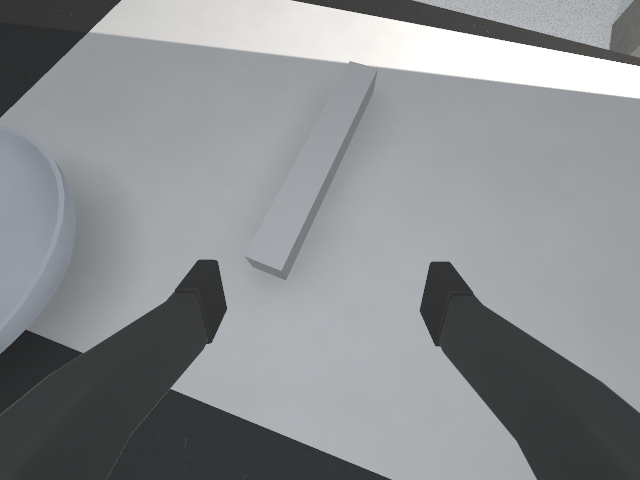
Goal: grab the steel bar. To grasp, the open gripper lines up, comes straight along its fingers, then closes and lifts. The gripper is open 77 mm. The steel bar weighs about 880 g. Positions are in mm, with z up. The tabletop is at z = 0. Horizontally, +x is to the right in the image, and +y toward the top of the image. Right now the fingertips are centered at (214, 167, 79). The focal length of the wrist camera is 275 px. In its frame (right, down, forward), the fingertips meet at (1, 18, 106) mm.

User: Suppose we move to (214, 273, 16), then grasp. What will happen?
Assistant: It swings in the fingers, since they grip too far from its center of mass.

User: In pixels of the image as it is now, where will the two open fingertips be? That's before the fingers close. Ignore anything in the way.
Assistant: (269, 165) and (373, 165)

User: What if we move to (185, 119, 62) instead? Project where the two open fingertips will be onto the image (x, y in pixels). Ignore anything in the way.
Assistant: (143, 424) and (349, 427)

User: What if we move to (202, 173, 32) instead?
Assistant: (230, 295) and (371, 297)

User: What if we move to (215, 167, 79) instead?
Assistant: (223, 285) and (424, 287)

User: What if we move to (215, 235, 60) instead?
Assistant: (252, 170) and (395, 171)
